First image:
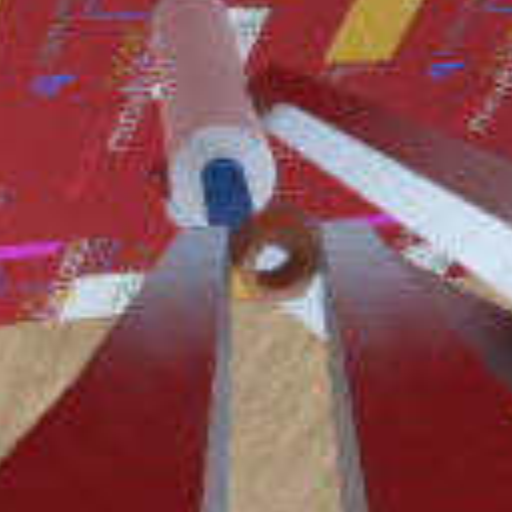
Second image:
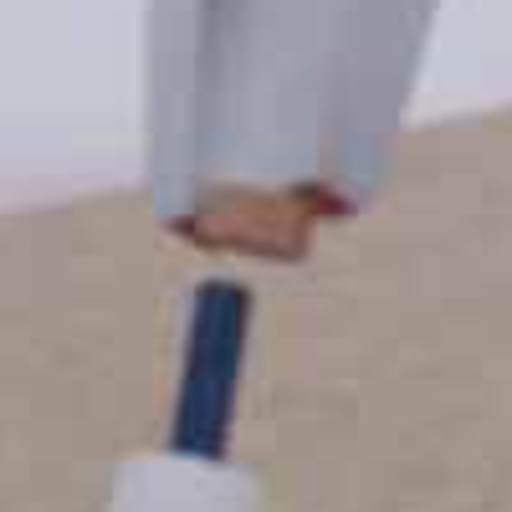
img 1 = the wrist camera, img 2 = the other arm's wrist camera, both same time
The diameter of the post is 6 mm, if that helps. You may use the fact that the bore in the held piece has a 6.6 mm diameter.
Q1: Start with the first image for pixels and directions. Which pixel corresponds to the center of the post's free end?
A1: [233, 227]

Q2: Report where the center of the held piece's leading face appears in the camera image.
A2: [267, 246]

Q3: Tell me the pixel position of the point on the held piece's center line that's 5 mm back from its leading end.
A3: [280, 265]

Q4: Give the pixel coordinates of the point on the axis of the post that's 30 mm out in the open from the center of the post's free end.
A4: [254, 328]

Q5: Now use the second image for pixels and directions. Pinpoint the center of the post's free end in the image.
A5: [226, 288]

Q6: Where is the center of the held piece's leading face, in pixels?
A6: [250, 250]

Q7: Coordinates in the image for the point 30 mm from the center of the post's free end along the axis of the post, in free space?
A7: [276, 12]

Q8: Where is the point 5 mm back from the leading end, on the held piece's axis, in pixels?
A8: [263, 199]

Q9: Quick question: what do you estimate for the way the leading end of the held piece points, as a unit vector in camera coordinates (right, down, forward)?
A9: [-0.25, 0.97, -0.02]

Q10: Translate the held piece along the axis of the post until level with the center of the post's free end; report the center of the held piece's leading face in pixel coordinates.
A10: [246, 277]

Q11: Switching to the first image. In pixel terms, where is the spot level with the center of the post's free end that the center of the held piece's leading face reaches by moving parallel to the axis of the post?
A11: [265, 237]

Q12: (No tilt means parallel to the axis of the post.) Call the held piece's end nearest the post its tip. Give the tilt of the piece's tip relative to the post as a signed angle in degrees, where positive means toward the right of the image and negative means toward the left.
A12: -11°

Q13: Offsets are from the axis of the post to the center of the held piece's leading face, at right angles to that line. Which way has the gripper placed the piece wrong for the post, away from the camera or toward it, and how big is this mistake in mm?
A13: Away from the camera, 2 mm.

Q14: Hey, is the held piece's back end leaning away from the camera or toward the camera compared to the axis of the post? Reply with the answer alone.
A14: Away

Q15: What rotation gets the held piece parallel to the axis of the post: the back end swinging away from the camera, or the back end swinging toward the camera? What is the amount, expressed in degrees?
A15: Toward, 10°

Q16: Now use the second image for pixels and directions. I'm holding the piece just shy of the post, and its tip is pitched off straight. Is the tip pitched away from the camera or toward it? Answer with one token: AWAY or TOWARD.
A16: AWAY

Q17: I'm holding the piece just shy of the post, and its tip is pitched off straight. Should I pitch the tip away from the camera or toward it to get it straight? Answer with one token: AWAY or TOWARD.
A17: TOWARD
